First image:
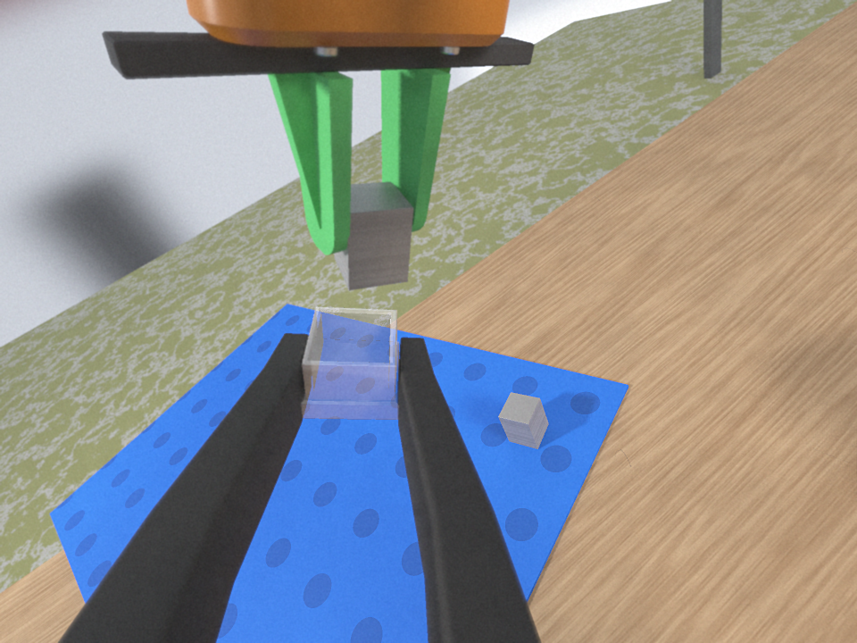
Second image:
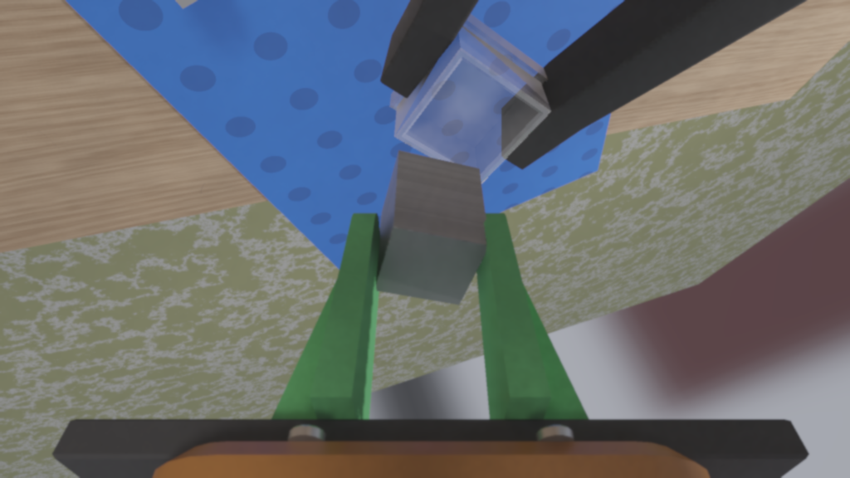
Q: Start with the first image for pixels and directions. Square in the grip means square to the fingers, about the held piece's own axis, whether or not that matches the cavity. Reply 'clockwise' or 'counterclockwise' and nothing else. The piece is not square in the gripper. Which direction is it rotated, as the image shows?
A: clockwise
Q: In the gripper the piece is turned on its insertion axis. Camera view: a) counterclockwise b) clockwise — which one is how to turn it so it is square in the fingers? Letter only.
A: a
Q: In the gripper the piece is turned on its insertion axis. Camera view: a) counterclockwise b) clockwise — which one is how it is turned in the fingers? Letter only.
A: b
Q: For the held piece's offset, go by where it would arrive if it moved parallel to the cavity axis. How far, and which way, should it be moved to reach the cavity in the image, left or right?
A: 5.5 mm left
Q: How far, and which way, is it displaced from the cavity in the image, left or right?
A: 5.5 mm right
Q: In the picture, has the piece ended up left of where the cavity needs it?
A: No
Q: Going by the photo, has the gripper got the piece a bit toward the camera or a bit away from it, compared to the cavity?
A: A bit away from the camera, 12.5 mm.
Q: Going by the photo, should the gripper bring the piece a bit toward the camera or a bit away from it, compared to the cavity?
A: A bit toward the camera, 12.5 mm.
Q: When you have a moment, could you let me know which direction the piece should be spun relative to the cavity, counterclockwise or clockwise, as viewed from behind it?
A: Clockwise
